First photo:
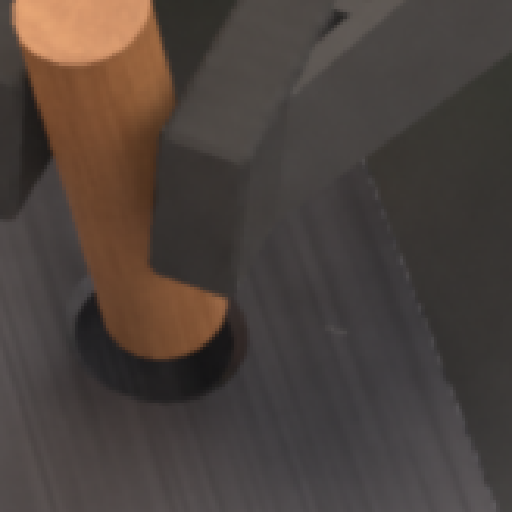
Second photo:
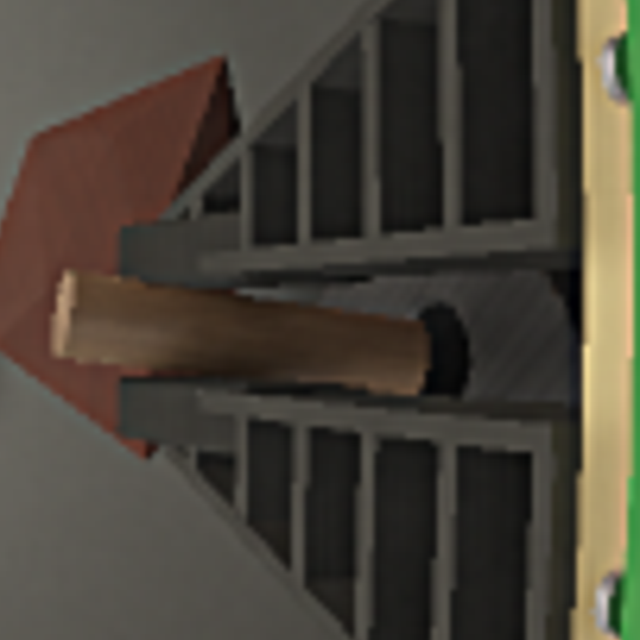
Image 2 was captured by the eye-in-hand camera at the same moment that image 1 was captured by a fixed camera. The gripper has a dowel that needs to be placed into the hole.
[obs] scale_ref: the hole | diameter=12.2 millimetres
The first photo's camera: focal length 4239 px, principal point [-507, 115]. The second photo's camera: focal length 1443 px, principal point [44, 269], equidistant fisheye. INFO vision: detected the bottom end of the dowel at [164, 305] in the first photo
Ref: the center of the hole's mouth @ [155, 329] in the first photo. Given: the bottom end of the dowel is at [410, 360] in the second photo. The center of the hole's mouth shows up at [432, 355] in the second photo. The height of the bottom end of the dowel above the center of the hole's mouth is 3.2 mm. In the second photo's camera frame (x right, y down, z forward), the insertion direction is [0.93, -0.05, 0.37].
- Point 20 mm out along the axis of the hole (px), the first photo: [189, 165]
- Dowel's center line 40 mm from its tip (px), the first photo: [82, 12]
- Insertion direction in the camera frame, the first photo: [0.00, 0.64, 0.77]
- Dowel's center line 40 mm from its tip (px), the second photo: [68, 314]
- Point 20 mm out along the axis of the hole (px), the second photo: [285, 369]
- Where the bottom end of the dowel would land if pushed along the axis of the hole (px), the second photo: [433, 358]
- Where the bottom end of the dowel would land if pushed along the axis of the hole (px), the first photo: [159, 330]
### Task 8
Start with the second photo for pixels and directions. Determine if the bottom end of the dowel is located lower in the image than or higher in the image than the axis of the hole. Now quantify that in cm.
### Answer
0.0 cm
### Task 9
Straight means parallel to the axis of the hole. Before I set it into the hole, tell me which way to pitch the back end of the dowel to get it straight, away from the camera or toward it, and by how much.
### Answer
Toward the camera by 12°
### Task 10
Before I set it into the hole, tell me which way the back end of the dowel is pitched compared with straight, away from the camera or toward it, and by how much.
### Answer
Away from the camera by 12°
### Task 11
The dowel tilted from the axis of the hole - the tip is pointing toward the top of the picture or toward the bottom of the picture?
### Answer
Down
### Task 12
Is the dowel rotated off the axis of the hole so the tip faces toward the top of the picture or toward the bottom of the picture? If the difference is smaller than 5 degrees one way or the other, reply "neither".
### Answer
Down
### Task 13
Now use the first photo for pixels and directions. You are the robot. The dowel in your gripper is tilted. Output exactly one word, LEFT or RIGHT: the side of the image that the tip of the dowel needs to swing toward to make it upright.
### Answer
LEFT
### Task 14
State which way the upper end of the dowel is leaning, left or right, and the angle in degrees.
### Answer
Left, 14 degrees
